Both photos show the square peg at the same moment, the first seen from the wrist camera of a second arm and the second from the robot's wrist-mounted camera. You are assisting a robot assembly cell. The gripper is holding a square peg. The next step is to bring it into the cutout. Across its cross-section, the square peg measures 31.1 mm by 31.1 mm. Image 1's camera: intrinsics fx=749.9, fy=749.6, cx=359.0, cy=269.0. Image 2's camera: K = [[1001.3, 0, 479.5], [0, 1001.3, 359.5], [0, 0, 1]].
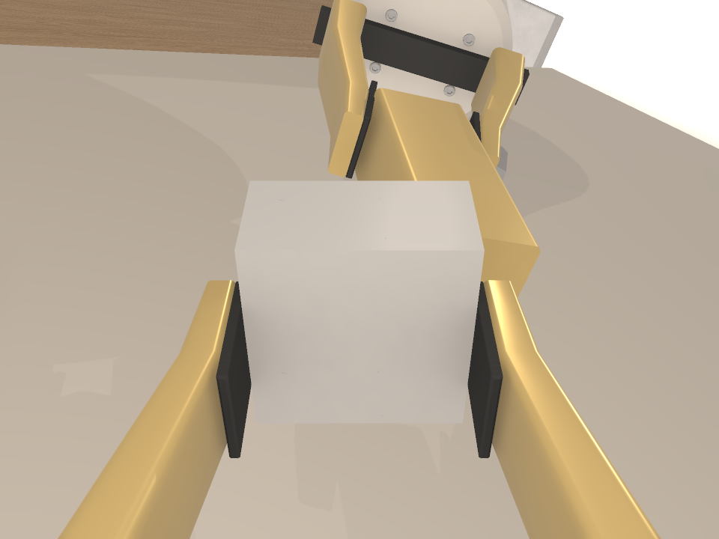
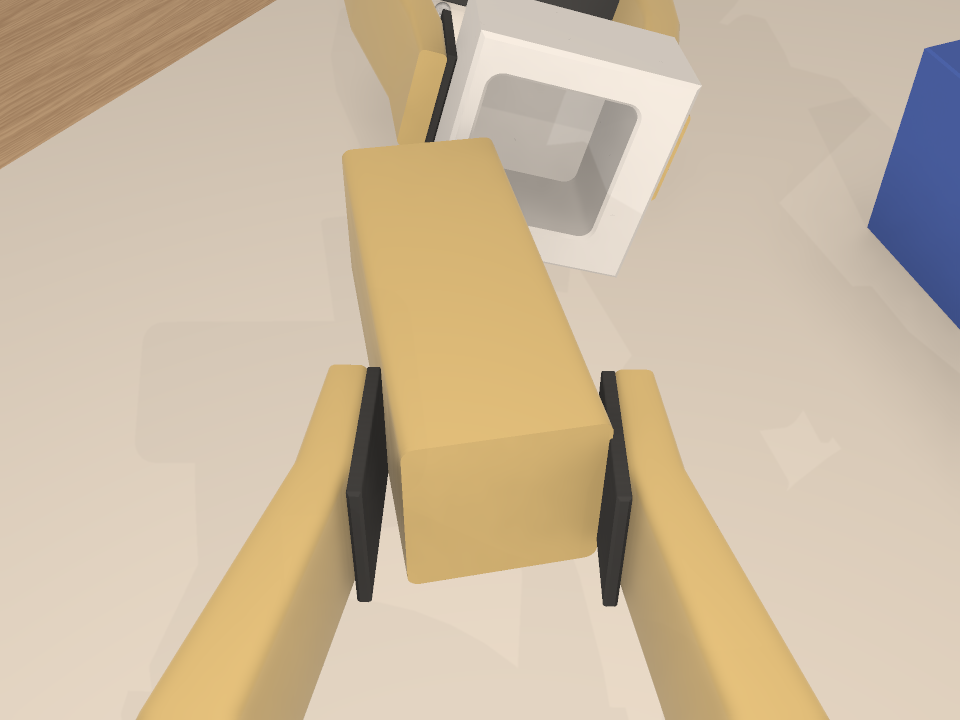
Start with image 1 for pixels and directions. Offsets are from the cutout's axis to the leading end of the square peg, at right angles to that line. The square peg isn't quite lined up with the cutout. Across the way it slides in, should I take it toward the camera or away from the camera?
toward
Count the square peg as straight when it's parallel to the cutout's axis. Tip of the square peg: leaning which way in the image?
Right
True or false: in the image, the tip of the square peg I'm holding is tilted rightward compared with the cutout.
True
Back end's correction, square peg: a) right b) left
a
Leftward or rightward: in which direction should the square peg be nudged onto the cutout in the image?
Leftward
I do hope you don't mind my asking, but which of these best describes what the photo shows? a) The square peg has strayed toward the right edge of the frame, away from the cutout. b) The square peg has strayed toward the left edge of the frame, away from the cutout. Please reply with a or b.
a
